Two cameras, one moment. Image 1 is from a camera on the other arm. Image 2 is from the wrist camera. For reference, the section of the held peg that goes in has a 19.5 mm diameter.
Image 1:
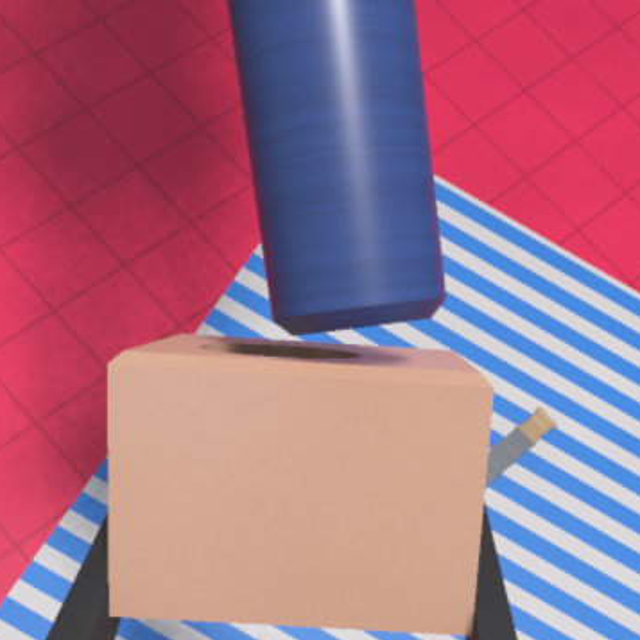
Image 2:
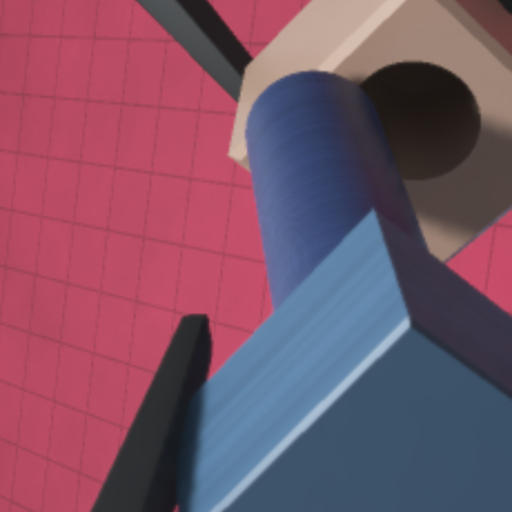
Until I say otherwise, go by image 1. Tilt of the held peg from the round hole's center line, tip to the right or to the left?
Right
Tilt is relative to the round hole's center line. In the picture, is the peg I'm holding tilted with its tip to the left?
No
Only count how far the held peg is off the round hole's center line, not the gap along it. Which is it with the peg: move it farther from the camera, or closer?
Move it farther from the camera, 11.7 mm.
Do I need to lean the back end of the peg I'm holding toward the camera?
Yes.
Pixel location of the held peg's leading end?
(361, 327)
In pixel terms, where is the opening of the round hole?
(280, 350)
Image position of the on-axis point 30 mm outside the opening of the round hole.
(290, 88)
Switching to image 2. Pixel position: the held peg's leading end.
(312, 129)
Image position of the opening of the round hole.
(414, 122)
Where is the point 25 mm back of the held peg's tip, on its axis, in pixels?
(333, 208)
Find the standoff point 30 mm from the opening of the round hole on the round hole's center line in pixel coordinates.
(416, 236)
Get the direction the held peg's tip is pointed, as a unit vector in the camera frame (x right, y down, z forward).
[-0.23, -0.58, 0.78]
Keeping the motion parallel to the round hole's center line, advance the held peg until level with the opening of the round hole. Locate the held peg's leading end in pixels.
(313, 116)
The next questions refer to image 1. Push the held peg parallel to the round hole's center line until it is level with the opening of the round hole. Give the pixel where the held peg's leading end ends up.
(359, 363)
